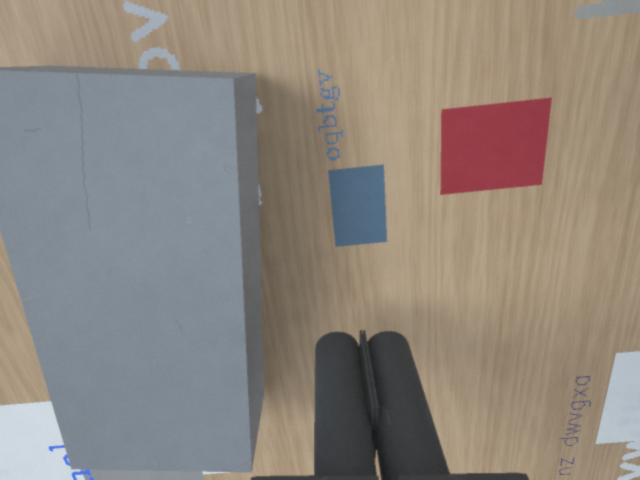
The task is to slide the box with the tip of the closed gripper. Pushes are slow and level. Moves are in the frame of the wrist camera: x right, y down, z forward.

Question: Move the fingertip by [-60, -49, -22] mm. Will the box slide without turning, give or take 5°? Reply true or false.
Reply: false
